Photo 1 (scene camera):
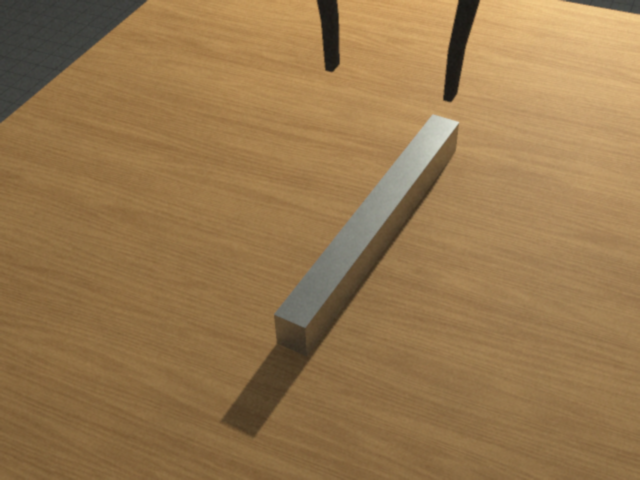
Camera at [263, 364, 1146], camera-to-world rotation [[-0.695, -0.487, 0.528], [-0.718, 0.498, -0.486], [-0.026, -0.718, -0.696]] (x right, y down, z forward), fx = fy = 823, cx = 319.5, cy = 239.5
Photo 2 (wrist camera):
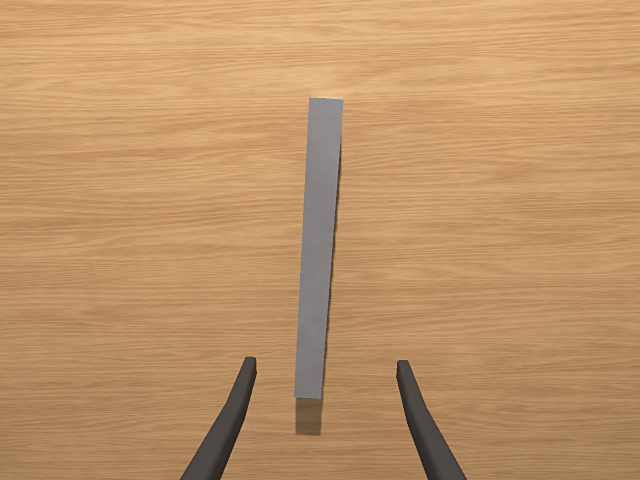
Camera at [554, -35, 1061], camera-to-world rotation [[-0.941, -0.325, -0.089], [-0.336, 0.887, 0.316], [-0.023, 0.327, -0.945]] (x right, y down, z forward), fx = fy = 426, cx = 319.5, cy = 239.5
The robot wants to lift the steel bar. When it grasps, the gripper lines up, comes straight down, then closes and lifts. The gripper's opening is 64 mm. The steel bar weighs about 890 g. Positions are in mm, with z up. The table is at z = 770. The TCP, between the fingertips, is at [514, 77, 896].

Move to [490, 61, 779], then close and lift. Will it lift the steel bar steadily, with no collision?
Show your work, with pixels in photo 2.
Open fingertips: [323, 258] and [413, 260]
Their height above the table: 9 mm
Way in: a finger hits the steel bar at [322, 274].
Answer: No.

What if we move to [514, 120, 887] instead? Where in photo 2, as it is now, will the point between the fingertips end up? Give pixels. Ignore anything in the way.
[297, 424]

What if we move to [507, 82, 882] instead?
[336, 362]

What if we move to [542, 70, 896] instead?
[273, 338]

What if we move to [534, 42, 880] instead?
[313, 275]
